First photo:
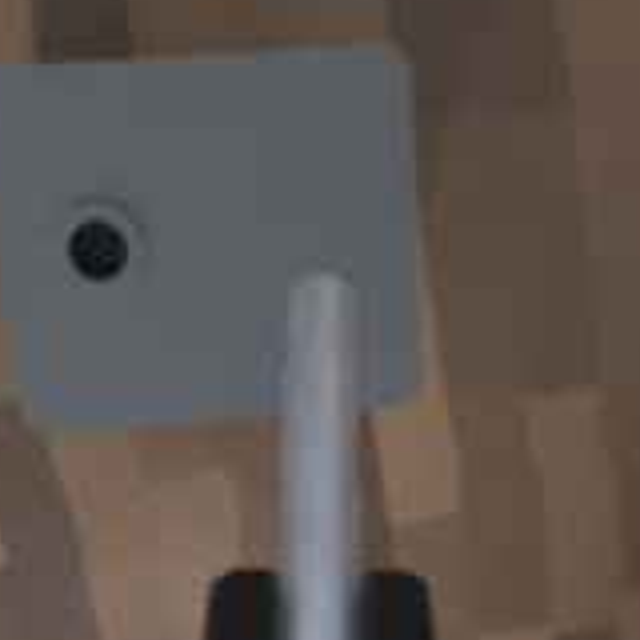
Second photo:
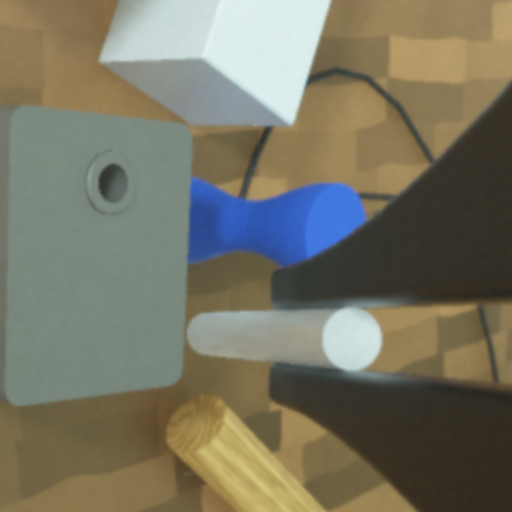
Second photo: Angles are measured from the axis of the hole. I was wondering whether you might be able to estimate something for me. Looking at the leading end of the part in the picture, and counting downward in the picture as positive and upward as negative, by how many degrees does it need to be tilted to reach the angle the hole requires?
-5°

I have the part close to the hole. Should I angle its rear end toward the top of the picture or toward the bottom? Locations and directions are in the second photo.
Bottom

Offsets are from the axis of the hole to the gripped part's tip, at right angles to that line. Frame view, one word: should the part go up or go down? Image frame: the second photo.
up

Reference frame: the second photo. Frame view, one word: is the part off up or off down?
down

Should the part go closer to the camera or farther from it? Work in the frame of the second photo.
Farther

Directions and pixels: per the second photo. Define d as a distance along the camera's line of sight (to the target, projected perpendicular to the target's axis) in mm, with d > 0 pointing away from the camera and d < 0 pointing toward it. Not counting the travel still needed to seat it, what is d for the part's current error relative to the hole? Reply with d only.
-3.0

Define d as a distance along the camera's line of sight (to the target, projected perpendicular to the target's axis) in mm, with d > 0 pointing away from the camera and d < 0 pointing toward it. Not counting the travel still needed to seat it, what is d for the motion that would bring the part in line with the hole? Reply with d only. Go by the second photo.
3.0

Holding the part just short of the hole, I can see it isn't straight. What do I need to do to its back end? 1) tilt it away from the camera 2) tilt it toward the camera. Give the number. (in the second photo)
1
